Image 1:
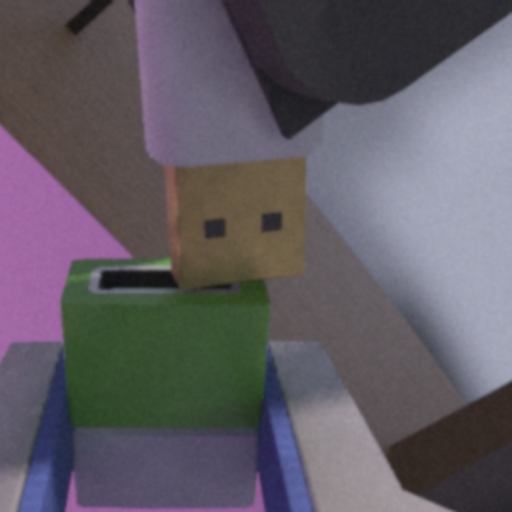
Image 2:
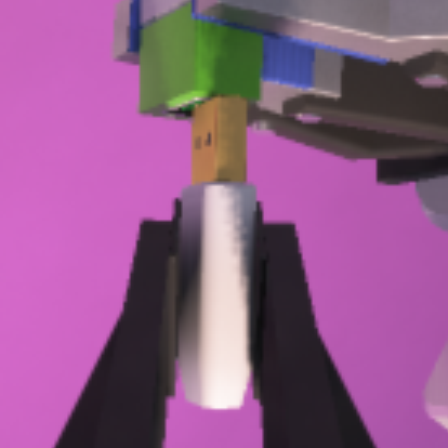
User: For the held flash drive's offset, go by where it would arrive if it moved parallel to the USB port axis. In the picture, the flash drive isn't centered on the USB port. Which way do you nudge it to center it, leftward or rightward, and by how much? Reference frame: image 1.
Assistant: Leftward, 7 mm
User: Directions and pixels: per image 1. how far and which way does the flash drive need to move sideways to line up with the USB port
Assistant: 7 mm left
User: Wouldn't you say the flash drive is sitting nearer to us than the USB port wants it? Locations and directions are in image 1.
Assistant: No
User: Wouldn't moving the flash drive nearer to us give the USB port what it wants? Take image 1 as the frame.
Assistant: Yes
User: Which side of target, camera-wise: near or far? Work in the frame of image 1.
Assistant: Far.
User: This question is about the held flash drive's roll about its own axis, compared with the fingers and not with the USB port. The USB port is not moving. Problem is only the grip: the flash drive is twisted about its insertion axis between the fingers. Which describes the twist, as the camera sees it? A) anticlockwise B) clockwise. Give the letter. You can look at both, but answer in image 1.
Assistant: B
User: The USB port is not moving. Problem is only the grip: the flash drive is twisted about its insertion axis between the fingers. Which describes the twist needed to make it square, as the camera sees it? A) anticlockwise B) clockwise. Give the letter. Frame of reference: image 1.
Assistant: A
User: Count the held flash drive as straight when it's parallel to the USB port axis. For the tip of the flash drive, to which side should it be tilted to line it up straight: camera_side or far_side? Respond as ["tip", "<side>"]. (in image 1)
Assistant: ["tip", "camera_side"]
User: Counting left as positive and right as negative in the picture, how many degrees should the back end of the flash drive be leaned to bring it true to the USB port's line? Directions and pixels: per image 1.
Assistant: -3°
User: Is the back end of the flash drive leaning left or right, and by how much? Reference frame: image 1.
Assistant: Left, 3°
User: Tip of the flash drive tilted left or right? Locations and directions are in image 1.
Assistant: Right
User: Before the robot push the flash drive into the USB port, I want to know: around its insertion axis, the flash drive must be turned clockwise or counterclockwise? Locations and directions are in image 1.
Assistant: Clockwise
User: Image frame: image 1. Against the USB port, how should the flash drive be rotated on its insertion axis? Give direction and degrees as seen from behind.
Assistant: Clockwise 12°
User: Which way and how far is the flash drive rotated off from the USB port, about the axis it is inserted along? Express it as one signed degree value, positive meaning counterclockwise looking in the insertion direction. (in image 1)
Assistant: +12°
